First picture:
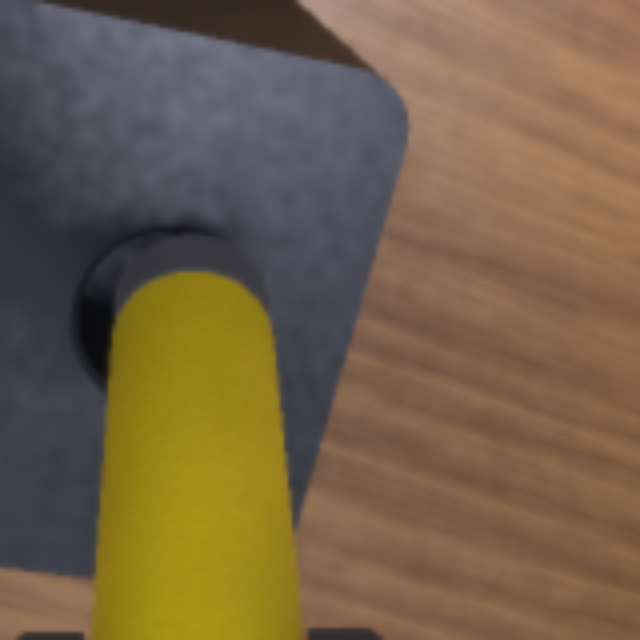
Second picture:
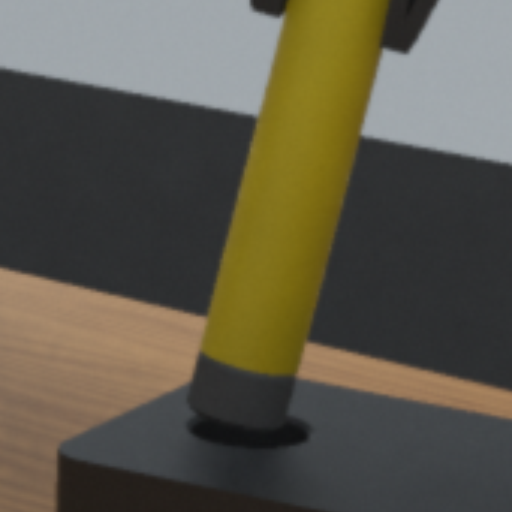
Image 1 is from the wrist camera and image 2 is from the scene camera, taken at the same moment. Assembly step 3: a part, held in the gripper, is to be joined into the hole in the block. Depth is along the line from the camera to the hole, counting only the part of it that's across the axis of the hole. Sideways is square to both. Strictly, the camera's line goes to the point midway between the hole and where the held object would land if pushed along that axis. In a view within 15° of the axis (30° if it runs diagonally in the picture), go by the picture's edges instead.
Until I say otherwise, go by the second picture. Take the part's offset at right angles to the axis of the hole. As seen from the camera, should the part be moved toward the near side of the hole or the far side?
far

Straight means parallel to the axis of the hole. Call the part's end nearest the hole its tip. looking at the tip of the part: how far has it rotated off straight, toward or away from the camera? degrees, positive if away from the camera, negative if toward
-3°

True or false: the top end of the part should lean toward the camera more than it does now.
True

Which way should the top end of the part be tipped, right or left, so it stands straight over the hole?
It should be tipped left.

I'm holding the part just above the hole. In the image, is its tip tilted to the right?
No

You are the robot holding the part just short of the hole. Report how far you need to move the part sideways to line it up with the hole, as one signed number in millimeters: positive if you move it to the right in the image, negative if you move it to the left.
+2.8 mm

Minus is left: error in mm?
-2.8 mm
